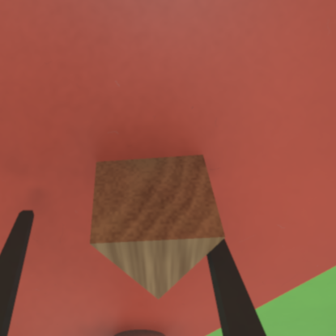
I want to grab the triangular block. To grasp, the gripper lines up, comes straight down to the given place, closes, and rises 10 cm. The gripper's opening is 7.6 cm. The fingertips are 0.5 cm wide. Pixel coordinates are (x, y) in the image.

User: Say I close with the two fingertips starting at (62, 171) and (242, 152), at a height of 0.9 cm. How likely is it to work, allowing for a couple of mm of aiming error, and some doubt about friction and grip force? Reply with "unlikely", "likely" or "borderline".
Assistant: unlikely
